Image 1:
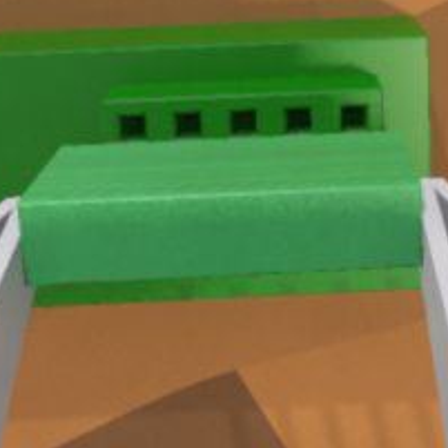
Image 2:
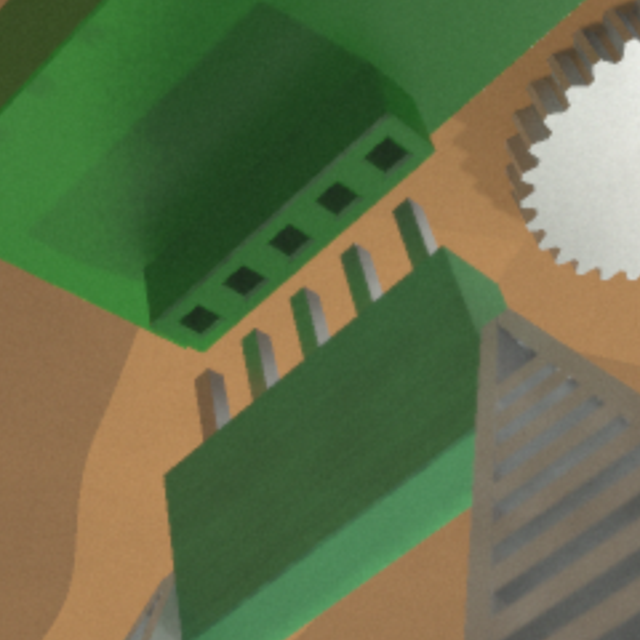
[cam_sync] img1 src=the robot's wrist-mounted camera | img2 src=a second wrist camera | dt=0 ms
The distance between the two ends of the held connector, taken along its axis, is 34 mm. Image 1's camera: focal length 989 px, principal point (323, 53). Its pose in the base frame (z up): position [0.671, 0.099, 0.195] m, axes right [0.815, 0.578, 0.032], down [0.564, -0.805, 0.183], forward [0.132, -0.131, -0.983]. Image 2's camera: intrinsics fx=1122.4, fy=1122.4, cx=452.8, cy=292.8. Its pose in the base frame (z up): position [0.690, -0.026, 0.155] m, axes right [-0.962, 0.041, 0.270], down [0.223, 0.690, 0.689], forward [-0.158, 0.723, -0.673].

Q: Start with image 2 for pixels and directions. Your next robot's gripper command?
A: It's lined up and straight, so slide it straight in.
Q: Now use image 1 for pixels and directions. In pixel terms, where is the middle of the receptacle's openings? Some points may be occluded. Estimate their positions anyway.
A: (243, 124)
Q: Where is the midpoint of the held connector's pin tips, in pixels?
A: (238, 144)
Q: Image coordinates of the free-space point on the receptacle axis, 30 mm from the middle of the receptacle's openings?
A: (231, 190)
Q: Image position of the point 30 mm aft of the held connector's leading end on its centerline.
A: (224, 223)
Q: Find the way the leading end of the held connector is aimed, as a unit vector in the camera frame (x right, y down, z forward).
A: [-0.04, -0.19, 0.98]
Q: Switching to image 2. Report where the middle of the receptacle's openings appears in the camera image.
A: (289, 243)
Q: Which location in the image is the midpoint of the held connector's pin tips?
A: (304, 296)
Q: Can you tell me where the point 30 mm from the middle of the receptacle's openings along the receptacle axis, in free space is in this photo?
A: (340, 439)
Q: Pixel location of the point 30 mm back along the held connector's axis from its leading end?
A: (359, 515)
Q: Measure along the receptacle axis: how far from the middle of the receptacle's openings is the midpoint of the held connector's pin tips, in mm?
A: 10 mm
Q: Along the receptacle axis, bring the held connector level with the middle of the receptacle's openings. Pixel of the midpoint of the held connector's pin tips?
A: (289, 240)
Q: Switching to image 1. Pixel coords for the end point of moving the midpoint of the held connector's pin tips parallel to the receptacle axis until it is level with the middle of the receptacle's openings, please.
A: (241, 126)
